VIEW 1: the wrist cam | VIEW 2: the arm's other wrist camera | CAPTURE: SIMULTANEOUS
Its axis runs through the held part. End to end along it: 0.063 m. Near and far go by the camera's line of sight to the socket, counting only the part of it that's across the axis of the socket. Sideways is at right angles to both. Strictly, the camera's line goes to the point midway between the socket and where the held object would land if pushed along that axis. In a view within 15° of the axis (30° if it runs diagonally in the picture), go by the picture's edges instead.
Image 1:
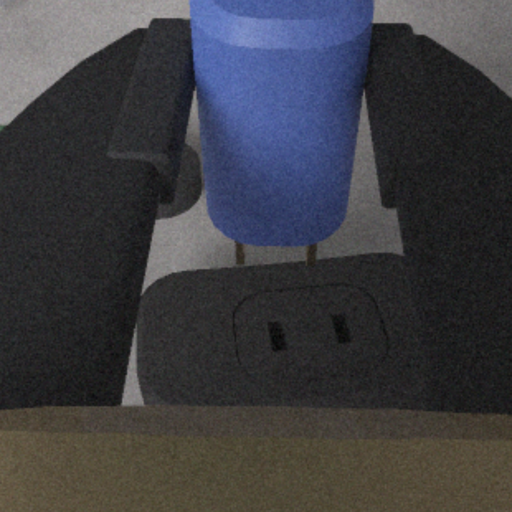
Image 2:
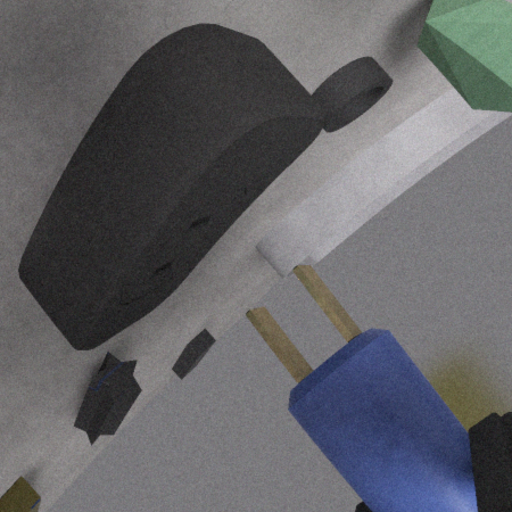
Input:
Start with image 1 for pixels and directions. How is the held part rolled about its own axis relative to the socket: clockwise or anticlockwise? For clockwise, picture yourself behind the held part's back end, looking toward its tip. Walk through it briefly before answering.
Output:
Across its tip, its midline runs from (237,251) to (314,253)
Matched to the socket, that would run from (237,256) to (314,248)
So it's rolled about 9° clockwise
Final answer: clockwise
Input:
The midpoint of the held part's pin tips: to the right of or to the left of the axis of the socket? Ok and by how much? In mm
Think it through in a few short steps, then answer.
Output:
Tip at (275,252), socket at (310,331)
Gap along the axis ≈ 18.4 mm
Pushed straight in, it lands at (275,312)
Its miss has a component of 35.4 px to the left
Scale that way ≈ 5.07 px/mm
Offset = 35.4 / 5.07 = 7.0 mm
Final answer: left, 7.0 mm
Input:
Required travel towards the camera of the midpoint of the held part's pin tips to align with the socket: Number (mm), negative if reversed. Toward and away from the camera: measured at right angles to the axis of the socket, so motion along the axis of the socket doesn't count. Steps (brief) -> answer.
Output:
Image 1: tip at (275,252), socket at (310,331)
Image 2: tip at (276,288), socket at (182,246)
Let g be the gap along the axis, d the offset away from image 1's camera, and s the offset to the right in image 1
s ≈ -7.0 mm
In image 1 it looks 14.3 mm out along the axis: 0.59 g + 0.81 d + 0.03 s = 14.3
In image 2 it looks 18.1 mm out along the axis: 0.97 g + 0.23 d + 0.1 s = 18.1
Solving: g = 18.3 mm, d = 4.6 mm
Final answer: +4.6
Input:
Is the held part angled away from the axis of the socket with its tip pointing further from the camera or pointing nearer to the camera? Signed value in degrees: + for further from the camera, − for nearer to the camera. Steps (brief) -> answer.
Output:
Tip at (275,252)
50 mm back along its center line: (280,52)
If it were straight, that would be at (279,15)
The difference has a component of 31.9 px nearer to the camera
At about 3.6 px/mm, that's 31.9 / 3.6 = 8.9 mm
Its back end leans asin(8.9 / 50) = 10° that way, so its tip points further from the camera
Final answer: +10
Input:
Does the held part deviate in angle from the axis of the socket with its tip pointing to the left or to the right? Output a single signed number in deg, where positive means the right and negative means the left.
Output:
-1
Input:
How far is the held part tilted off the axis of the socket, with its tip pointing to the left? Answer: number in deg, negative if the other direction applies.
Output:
+1
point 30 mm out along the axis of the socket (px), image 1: (316,228)
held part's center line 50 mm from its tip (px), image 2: (436,490)
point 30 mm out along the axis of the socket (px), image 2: (285,362)
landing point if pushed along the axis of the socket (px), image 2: (216,218)
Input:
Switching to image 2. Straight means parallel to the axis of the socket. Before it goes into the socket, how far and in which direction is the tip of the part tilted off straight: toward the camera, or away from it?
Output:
9° away from the camera
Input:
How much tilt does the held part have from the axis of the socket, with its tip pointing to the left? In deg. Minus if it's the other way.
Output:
-4
